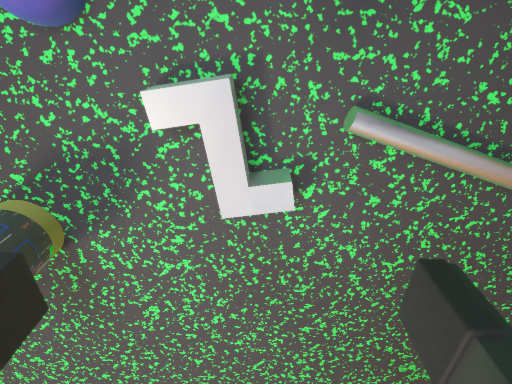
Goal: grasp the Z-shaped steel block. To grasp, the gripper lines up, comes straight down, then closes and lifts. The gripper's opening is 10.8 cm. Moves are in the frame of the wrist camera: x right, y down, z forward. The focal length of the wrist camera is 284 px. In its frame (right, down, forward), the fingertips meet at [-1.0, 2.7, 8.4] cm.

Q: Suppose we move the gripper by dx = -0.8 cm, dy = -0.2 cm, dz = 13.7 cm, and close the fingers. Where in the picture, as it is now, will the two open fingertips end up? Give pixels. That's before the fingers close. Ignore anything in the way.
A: [162, 223] and [302, 225]

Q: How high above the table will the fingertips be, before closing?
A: 1.6 cm

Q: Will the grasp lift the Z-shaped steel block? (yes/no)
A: no

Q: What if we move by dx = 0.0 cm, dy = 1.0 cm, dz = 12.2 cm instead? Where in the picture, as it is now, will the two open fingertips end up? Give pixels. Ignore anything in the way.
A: [167, 242] and [316, 245]

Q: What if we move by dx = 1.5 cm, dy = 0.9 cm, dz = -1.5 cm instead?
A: [53, 338] and [501, 345]

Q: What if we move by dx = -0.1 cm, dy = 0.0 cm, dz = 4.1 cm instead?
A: [107, 252] and [354, 256]

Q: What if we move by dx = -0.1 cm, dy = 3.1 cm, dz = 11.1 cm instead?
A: [160, 276] and [317, 278]

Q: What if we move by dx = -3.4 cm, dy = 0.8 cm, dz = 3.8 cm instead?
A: [27, 273] and [280, 276]

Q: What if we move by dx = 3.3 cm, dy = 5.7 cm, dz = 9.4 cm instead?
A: [205, 326] and [378, 328]
